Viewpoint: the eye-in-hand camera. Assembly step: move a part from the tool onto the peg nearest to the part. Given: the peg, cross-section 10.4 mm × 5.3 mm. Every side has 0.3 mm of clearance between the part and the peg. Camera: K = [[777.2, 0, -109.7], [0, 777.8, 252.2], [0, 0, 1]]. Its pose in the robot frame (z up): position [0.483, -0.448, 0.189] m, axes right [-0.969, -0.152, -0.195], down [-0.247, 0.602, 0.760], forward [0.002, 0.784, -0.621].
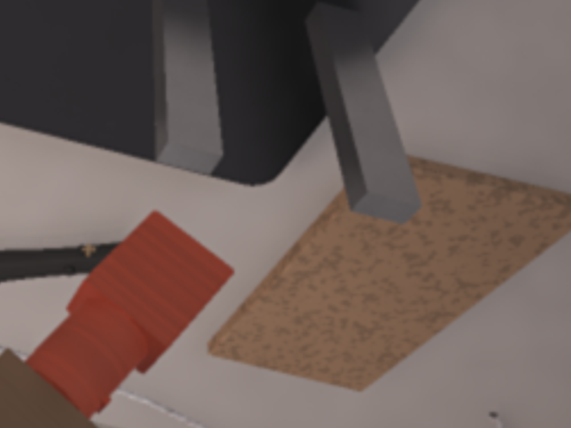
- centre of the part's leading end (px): (182, 254)
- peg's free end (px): (189, 158)
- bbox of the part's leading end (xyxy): [132, 207, 237, 300]
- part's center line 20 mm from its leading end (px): (112, 329)
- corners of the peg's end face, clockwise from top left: (168, 141), (222, 155), (209, 175), (156, 161)
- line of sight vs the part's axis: 51 degrees
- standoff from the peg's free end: 0.025 m
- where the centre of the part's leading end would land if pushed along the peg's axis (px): (177, 155)
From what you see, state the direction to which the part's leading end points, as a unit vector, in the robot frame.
[-0.53, -0.14, -0.83]
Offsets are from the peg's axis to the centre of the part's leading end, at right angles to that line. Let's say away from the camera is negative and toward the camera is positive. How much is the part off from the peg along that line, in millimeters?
+1 mm
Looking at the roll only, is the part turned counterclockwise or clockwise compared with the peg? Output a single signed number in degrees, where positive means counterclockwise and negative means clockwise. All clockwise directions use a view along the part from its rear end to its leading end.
0
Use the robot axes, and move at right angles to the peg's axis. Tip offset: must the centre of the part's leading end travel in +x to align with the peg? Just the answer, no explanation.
no
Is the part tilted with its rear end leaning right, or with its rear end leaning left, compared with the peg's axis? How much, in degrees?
33 degrees left
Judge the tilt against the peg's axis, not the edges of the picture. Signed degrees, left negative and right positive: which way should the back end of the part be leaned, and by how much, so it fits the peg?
+33°
